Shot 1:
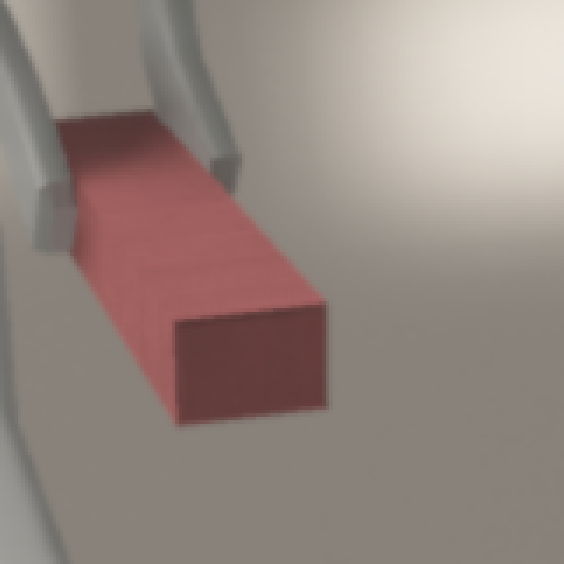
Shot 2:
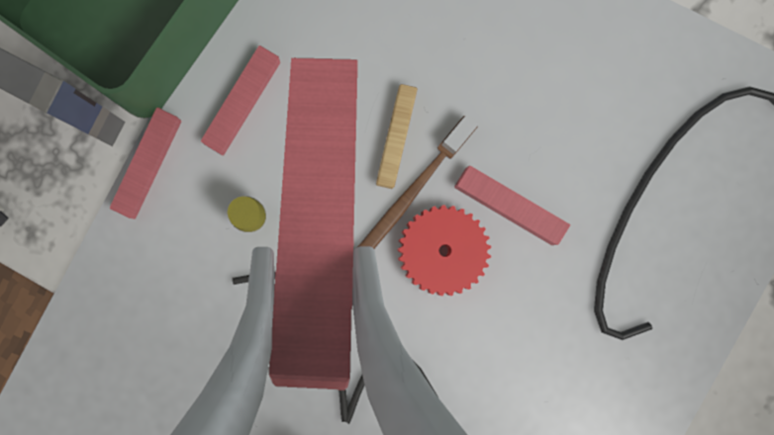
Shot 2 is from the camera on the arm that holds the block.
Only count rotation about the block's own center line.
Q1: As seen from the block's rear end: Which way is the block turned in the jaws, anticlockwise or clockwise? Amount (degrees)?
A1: Anticlockwise, 1 degree
